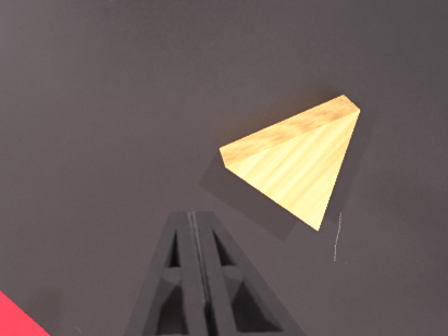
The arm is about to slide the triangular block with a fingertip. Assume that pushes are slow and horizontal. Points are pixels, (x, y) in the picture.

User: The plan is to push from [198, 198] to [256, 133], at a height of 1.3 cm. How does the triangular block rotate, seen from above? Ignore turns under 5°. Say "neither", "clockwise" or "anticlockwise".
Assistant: clockwise
